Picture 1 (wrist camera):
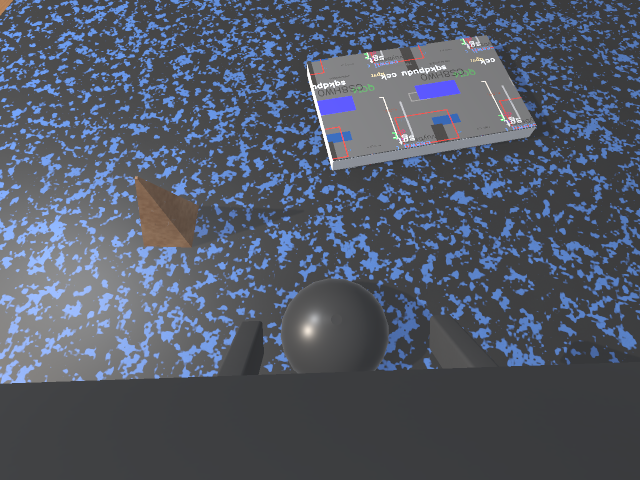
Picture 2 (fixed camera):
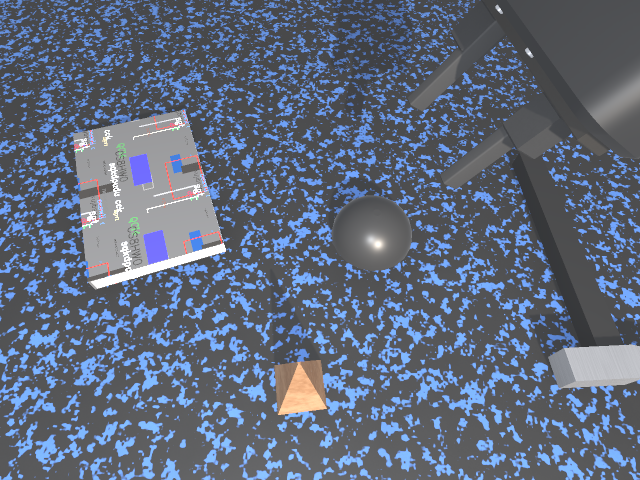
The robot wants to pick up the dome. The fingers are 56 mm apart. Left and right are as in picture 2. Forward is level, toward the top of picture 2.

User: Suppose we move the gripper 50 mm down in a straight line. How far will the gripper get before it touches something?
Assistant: All the way
